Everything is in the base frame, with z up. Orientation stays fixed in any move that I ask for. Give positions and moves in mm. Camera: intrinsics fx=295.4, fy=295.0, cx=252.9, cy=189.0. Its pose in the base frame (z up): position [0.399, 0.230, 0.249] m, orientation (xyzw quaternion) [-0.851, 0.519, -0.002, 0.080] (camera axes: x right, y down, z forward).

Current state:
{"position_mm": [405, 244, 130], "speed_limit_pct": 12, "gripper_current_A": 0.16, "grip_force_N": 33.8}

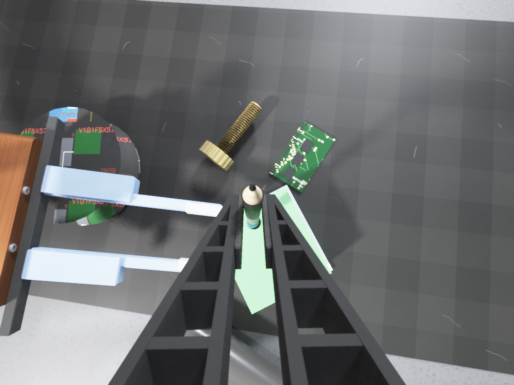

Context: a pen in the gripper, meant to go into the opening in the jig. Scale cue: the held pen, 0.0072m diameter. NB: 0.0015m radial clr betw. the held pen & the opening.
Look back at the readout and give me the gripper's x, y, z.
[405, 244, 130]

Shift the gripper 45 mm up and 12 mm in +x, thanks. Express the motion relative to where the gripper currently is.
[12, 0, 45]
